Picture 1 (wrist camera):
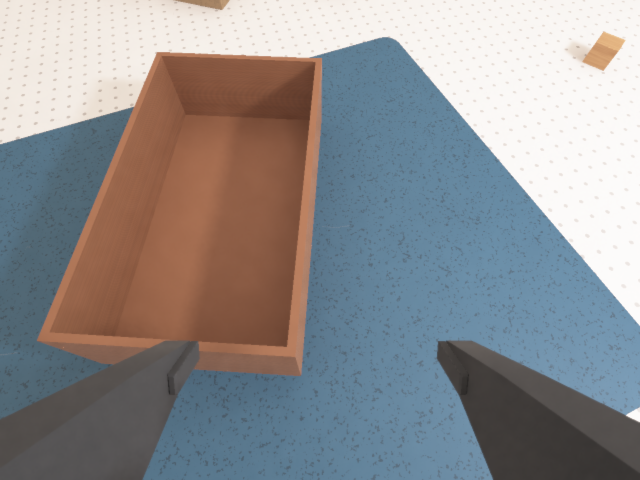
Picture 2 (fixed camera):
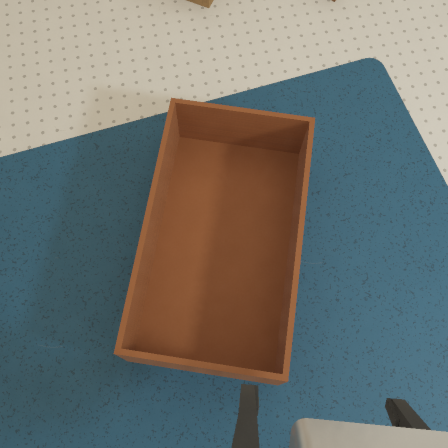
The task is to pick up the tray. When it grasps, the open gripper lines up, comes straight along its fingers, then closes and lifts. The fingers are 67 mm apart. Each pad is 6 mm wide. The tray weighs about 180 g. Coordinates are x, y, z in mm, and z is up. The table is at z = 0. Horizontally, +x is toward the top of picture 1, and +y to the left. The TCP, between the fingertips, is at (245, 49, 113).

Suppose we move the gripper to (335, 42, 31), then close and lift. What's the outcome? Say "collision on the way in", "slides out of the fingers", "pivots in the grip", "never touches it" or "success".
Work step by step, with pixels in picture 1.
Open fingertips: (274, 223) and (387, 223)
Their height above the table: 31 mm
Way in: clear.
The fingers overlap it by 31 mm from their tips.
Width at the pads: 3 mm
Once gripped, the pads press on it head-on.
Weight: about 180 g
Center of mass: (224, 204)
The pads can hold that.
Answer: success
